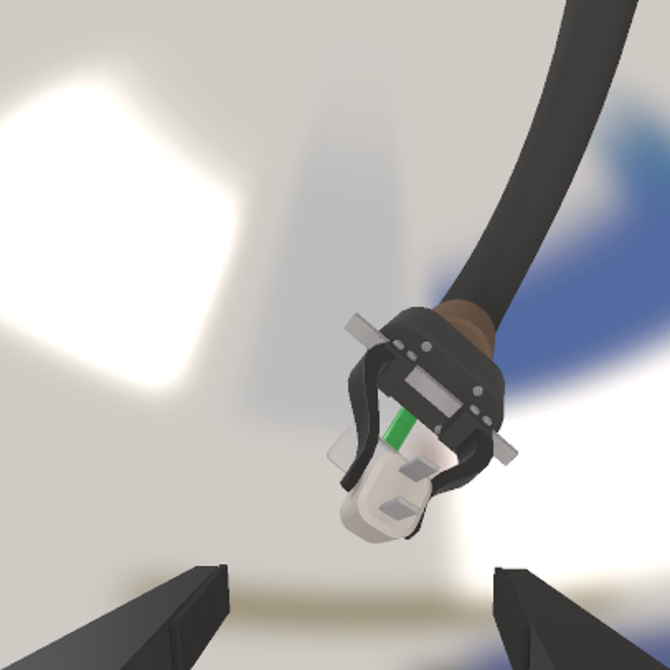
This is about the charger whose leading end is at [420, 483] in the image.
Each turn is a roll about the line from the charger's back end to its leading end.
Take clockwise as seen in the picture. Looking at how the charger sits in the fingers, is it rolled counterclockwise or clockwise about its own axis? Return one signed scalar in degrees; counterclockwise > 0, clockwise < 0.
+8
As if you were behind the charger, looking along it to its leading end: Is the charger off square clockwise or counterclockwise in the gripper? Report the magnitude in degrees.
clockwise, 8 degrees
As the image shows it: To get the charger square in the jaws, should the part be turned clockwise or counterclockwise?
clockwise
